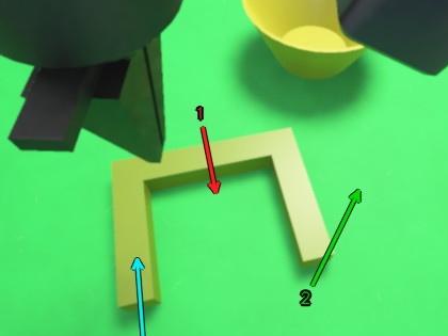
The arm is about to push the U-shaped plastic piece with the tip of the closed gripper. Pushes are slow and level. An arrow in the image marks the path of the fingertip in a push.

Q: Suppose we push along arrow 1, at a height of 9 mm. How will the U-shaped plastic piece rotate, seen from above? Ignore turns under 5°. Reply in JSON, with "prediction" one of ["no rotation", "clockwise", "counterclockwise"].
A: {"prediction": "no rotation"}

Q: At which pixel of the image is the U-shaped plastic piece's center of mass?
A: (214, 194)

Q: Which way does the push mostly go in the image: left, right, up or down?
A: down

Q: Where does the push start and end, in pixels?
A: From (202, 127) to (215, 191)
